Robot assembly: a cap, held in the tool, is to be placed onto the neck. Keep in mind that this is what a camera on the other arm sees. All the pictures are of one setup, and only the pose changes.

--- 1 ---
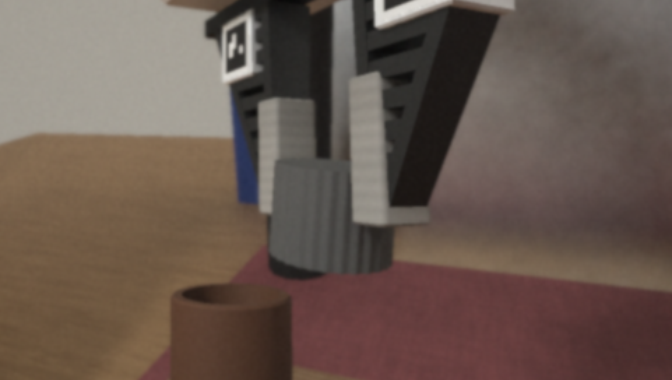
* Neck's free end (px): (230, 293)
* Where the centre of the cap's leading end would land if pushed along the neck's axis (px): (329, 270)

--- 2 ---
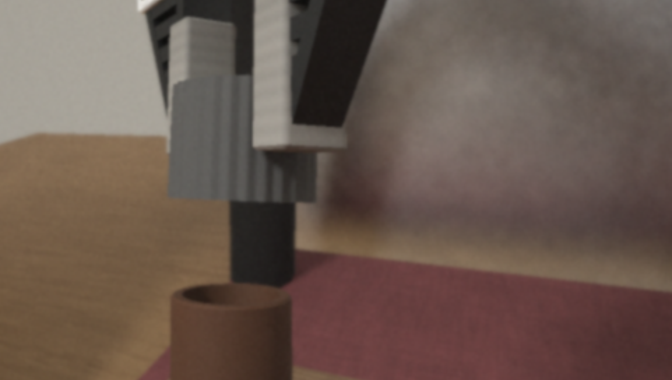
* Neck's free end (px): (230, 293)
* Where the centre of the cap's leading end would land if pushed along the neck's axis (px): (241, 292)

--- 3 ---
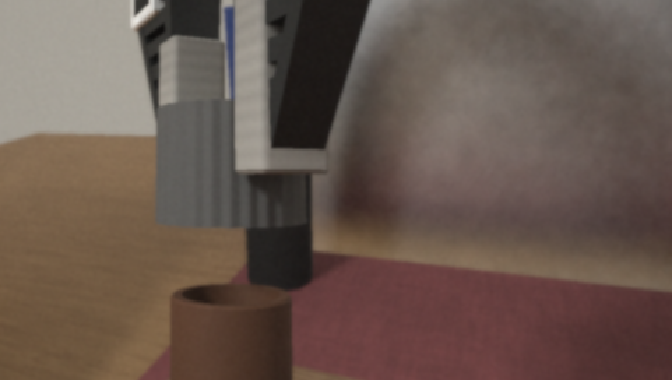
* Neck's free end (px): (230, 293)
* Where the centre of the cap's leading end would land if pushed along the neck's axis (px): (230, 293)

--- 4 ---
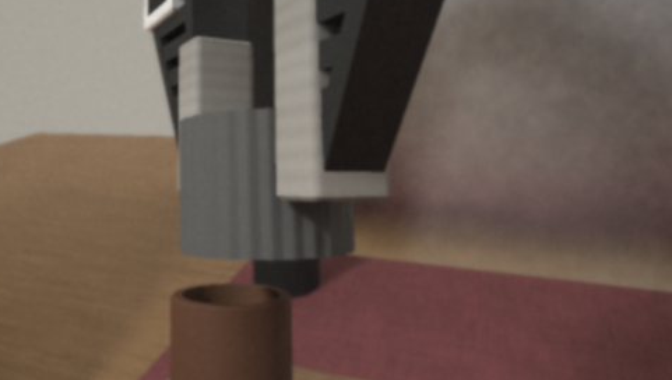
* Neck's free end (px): (230, 293)
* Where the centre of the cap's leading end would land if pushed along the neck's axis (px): (266, 310)

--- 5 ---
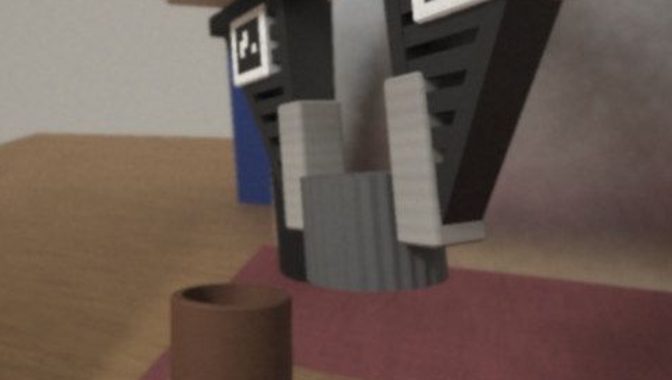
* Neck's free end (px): (230, 293)
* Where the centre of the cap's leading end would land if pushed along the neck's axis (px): (375, 281)

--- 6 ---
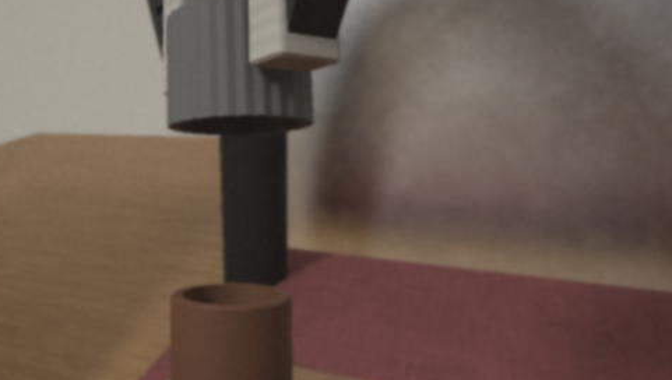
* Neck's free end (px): (230, 293)
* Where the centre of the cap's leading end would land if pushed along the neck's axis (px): (241, 292)

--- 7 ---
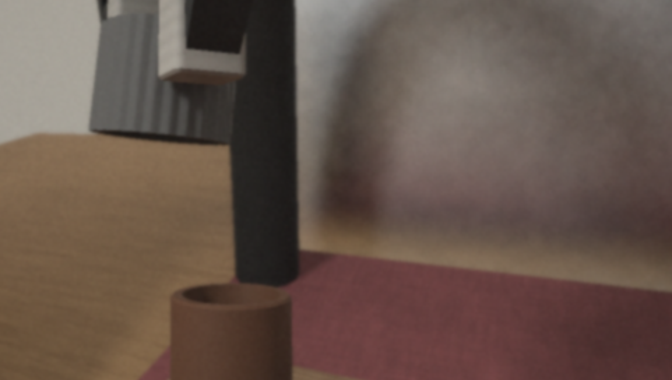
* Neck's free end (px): (230, 293)
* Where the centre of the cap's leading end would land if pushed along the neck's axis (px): (158, 289)

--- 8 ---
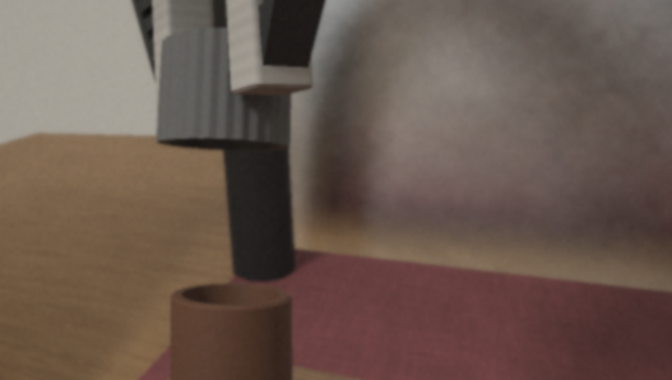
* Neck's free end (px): (230, 293)
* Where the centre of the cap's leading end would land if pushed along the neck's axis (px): (223, 282)
